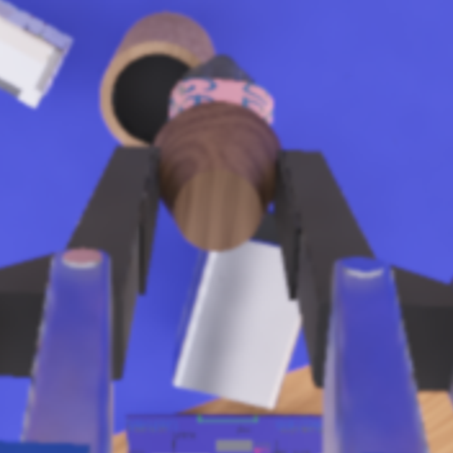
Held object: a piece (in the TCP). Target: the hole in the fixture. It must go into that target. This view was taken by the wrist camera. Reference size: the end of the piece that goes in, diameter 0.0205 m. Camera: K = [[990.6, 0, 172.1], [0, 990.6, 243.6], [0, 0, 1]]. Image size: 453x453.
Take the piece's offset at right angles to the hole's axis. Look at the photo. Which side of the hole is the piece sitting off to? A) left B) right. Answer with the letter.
B
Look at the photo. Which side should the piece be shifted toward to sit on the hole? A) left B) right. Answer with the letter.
A
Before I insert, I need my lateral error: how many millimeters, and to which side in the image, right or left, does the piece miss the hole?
13.6 mm, right
